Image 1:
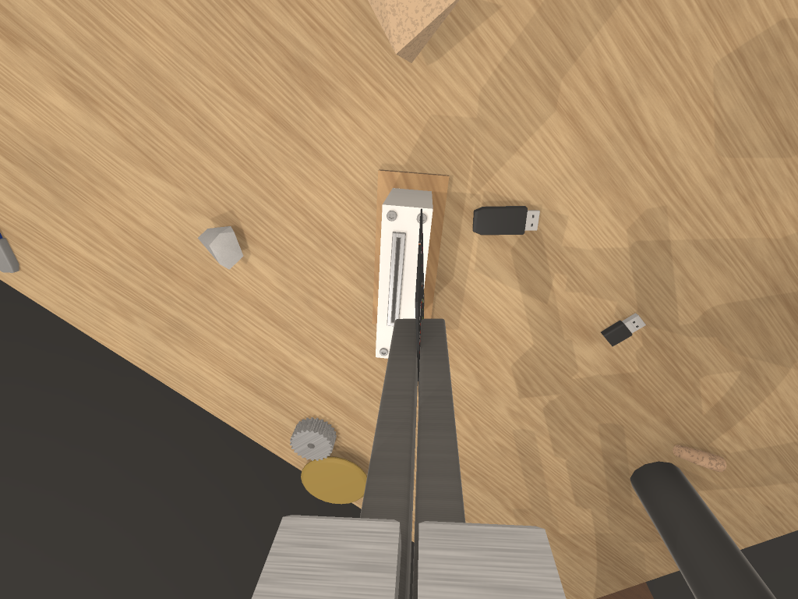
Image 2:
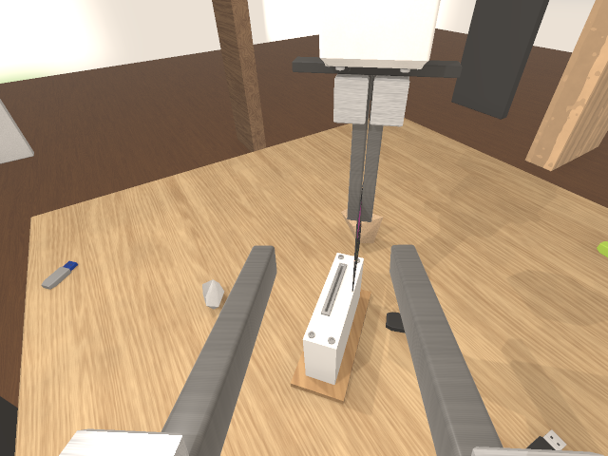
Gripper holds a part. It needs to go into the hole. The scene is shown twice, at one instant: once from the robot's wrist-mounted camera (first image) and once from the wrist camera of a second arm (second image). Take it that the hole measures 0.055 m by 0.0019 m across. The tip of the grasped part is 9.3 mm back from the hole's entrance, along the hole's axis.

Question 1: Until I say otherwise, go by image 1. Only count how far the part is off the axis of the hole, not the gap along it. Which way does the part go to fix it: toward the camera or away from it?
Away from the camera, 21.2 mm.
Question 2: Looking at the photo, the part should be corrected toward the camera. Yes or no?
No
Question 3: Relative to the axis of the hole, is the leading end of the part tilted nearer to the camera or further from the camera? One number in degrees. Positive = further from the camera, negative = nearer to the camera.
-6
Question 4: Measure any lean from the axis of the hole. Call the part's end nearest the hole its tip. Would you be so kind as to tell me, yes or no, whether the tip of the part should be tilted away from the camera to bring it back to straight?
Yes
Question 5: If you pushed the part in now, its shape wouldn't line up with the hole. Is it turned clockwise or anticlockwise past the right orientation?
It's turned anticlockwise past it.
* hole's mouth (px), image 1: (395, 283)
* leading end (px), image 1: (422, 257)
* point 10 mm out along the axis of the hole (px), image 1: (394, 290)
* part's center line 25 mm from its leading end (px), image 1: (421, 280)
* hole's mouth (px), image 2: (334, 286)
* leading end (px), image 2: (356, 267)
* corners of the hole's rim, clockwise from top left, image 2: (341, 265), (343, 265), (327, 310), (325, 310)
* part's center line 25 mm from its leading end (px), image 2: (357, 249)
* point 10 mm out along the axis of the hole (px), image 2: (335, 279)
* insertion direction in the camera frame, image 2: [0.03, 0.76, 0.65]
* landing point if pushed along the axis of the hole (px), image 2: (355, 273)
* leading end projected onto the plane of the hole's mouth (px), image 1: (422, 252)
